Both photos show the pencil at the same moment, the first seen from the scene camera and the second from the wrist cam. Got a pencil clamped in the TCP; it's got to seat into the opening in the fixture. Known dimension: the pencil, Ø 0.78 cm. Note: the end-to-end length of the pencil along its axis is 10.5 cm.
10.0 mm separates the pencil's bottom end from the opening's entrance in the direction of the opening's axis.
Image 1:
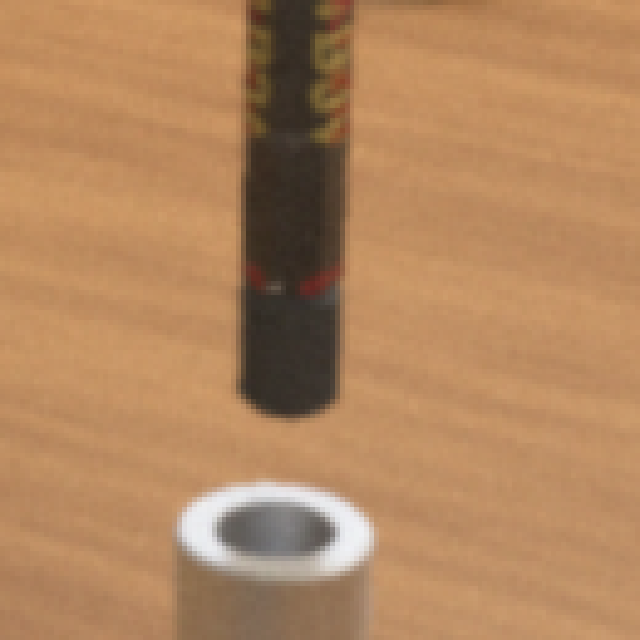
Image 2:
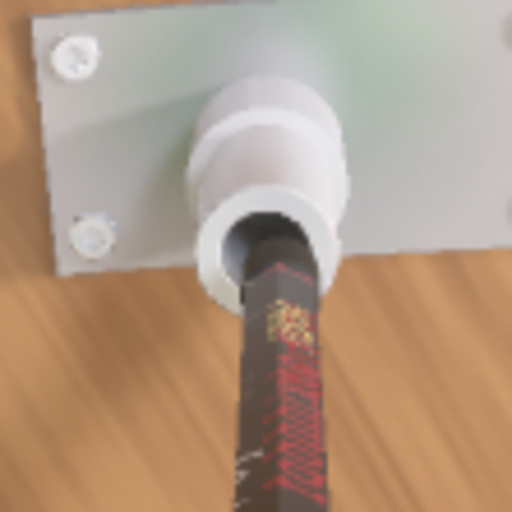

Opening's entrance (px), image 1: (274, 528)
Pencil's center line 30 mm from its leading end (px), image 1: (299, 34)
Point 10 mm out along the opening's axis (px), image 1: (278, 412)

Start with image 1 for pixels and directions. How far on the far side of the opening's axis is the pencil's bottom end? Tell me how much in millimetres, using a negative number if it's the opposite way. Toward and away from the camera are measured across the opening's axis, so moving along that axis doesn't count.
1.7
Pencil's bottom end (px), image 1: (287, 403)
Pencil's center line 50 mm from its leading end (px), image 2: (282, 448)
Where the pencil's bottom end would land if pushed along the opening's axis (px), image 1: (284, 518)

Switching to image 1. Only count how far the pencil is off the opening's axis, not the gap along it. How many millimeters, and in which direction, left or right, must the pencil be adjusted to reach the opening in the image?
0.7 mm, left

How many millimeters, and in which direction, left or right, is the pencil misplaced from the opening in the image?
0.7 mm, right
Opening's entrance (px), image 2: (266, 254)
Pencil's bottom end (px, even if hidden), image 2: (280, 271)
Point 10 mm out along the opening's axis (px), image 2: (265, 281)
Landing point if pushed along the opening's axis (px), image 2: (280, 245)
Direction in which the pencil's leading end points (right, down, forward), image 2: [0.02, -0.49, 0.87]
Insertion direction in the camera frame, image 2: [0.02, -0.49, 0.87]

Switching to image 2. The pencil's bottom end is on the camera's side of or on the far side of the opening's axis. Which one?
Camera's side
